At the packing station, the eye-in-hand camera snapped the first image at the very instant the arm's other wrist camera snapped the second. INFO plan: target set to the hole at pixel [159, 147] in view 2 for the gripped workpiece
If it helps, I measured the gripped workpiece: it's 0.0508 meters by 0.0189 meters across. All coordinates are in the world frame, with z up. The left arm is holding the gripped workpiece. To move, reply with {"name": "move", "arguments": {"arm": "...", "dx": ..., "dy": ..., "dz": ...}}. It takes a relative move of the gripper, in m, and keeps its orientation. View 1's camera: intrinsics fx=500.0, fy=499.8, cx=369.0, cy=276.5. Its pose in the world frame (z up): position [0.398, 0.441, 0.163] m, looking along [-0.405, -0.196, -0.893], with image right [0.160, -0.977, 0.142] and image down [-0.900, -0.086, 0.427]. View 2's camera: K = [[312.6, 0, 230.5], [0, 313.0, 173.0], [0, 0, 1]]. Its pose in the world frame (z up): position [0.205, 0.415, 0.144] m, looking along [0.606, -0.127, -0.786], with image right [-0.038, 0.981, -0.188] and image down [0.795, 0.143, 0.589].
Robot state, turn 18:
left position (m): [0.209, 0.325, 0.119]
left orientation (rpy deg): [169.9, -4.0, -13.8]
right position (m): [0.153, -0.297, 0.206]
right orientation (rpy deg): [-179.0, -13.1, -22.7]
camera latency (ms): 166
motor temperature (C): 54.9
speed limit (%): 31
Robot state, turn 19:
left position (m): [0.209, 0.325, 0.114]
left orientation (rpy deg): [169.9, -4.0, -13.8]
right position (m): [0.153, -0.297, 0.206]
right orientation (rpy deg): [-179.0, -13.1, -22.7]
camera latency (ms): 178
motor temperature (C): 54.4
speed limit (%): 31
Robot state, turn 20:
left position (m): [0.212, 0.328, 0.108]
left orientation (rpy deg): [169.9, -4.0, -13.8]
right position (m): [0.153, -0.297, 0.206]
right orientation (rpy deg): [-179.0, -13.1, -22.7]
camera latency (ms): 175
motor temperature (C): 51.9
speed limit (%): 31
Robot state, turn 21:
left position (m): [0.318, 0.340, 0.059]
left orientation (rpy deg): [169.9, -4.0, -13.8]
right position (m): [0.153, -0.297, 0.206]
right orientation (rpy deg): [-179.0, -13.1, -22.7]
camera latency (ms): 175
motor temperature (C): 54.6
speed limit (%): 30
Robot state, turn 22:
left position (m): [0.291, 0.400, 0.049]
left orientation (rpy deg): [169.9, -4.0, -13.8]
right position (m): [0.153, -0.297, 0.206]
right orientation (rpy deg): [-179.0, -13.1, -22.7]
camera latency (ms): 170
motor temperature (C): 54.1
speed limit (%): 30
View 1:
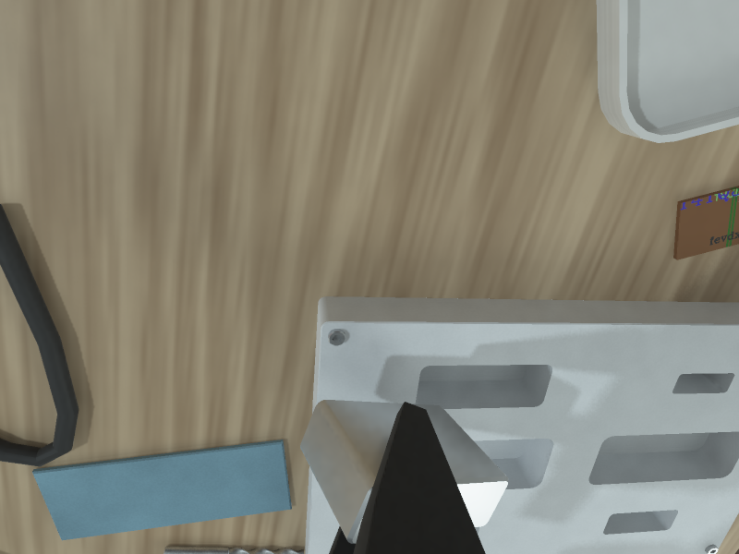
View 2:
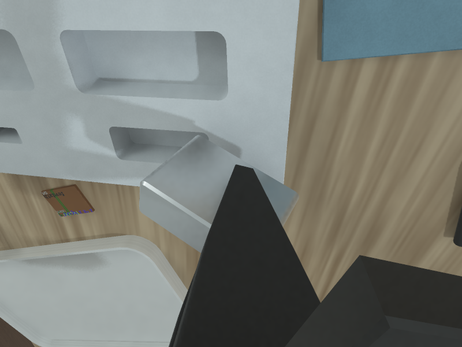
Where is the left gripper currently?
[0.291, 0.400, 0.049]
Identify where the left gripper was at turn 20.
[0.212, 0.328, 0.108]
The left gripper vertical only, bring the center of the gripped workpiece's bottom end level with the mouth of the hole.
{"name": "move", "arguments": {"arm": "left", "dx": 0.000, "dy": 0.000, "dz": -0.019}}
